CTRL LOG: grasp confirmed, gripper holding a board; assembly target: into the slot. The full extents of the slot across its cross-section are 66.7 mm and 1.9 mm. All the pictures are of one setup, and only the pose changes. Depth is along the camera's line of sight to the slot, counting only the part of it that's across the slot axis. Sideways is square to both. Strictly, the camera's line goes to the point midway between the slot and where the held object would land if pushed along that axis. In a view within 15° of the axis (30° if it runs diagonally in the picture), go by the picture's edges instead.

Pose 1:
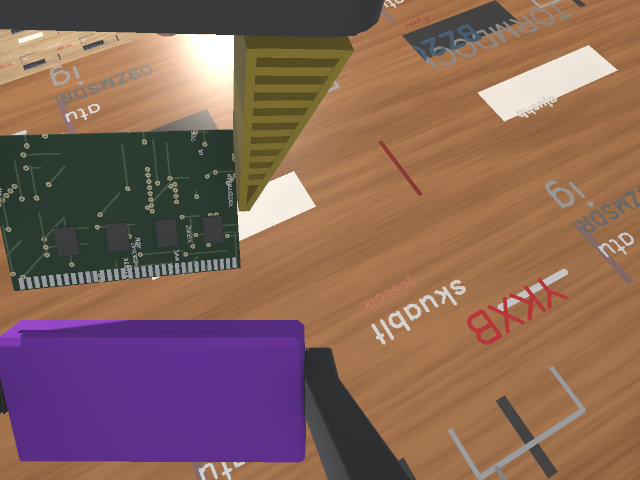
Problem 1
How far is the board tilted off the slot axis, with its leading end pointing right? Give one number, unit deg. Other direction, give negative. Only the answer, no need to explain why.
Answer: 0

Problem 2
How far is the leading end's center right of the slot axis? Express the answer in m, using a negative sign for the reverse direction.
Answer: 0.0031

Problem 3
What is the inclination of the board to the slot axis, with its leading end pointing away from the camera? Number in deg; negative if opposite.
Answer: 0

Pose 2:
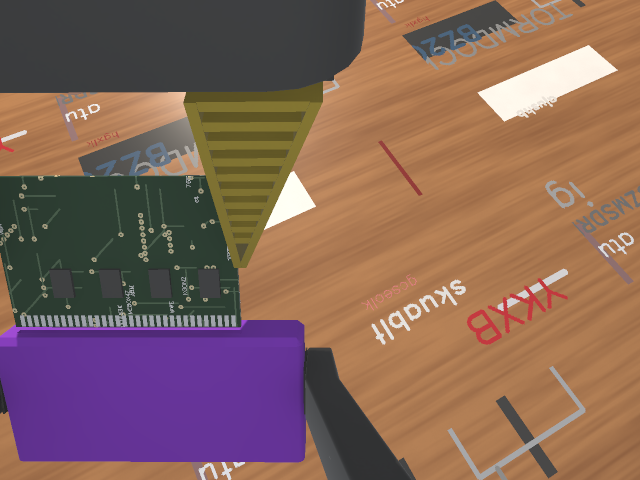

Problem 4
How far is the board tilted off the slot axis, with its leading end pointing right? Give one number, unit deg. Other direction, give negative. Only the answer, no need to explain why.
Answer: 0

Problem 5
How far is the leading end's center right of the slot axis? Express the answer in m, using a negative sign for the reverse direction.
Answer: 0.0000

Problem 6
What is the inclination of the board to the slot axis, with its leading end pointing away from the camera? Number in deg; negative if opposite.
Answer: 0
